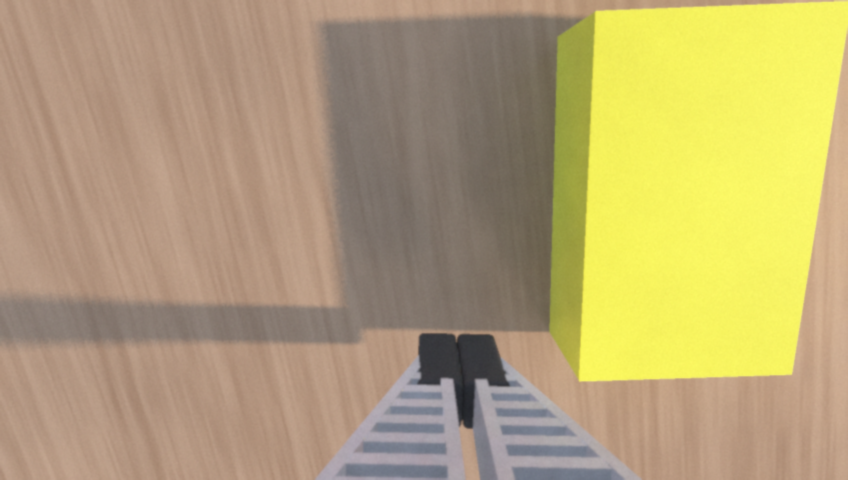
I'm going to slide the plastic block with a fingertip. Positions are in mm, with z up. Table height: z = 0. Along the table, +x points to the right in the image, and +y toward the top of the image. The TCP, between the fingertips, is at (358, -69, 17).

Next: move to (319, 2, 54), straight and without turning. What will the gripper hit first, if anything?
Nothing

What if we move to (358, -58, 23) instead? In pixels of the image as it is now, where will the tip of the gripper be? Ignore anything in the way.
(457, 327)

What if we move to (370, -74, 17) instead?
(500, 369)
